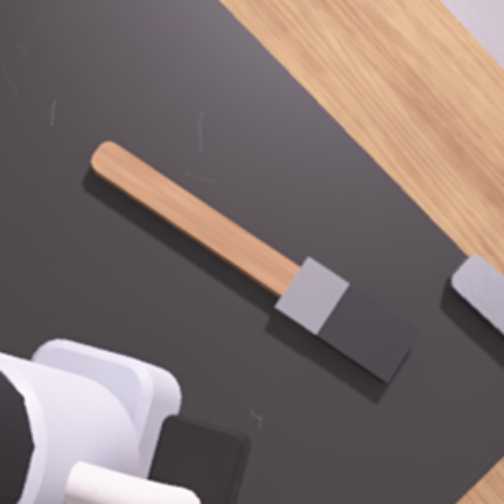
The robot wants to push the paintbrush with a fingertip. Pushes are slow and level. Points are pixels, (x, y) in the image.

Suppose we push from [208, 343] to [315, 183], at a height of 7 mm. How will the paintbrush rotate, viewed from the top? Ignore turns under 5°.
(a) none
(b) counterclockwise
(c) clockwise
c
